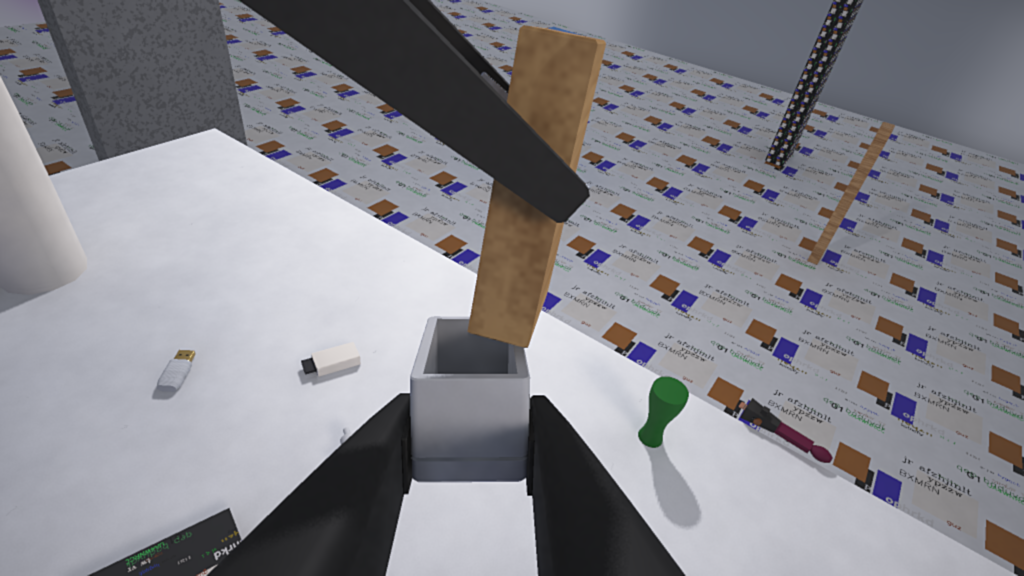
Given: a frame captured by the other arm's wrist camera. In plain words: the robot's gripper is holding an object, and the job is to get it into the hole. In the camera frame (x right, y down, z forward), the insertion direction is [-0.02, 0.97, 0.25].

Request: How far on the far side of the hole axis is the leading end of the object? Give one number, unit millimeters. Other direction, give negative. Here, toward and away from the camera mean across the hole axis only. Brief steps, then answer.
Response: Leading end at [511, 311], hole at [472, 342]
Gap along the axis ≈ 6.6 mm
Pushed straight in, it lands at [510, 333]
Its miss has a component of 9.6 px to the far side
Scale that way ≈ 1.22 px/mm
Offset = 9.6 / 1.22 = 7.9 mm
Final answer: 7.9
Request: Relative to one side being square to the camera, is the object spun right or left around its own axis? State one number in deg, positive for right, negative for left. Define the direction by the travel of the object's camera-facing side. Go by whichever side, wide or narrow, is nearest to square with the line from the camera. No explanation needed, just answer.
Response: -6
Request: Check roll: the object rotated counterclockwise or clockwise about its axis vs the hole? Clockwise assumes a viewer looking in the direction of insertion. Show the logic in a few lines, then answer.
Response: Across its leading end, its midline runs from [486, 304] to [536, 317]
Matched to the hole, that would run from [485, 307] to [536, 314]
So it's rolled about 13° clockwise
Final answer: Clockwise
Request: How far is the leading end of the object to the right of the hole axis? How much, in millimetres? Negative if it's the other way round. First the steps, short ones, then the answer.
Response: Leading end at [511, 311], hole at [472, 342]
Gap along the axis ≈ 6.6 mm
Pushed straight in, it lands at [510, 333]
Its miss has a component of 38.5 px right
Scale that way ≈ 3.64 px/mm
Offset = 38.5 / 3.64 = 10.6 mm
Final answer: 10.6
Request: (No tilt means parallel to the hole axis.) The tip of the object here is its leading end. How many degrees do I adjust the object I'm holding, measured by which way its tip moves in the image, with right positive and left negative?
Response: 9°
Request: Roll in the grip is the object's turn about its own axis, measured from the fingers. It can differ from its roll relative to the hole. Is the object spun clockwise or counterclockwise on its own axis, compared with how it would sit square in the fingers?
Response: Clockwise
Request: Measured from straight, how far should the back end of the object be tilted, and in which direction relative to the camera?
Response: 12°, away from the camera
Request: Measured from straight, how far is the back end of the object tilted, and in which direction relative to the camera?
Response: 12°, toward the camera
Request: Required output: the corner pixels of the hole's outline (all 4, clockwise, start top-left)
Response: [437, 318], [509, 319], [517, 374], [422, 373]
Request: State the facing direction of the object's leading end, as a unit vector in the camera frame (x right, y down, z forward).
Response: [-0.18, 0.89, 0.43]
